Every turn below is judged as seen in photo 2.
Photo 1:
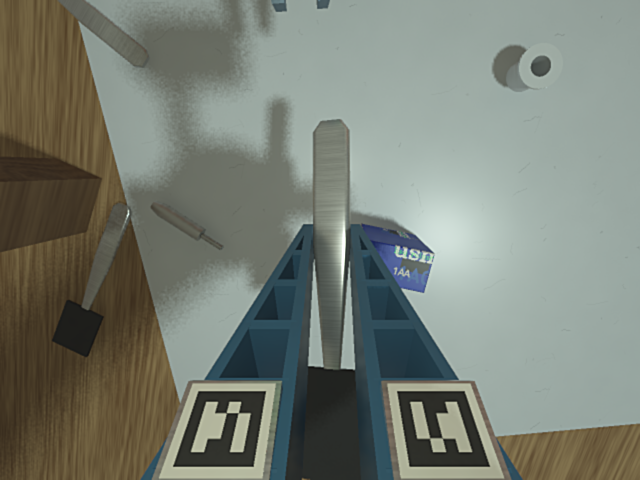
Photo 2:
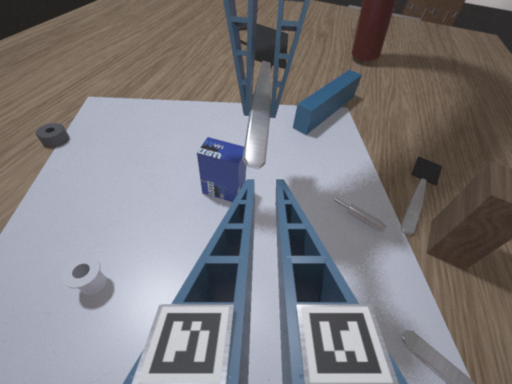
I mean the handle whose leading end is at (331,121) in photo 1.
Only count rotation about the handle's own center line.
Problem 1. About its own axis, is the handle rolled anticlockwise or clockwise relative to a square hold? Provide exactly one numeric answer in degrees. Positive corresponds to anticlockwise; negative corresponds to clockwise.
-14
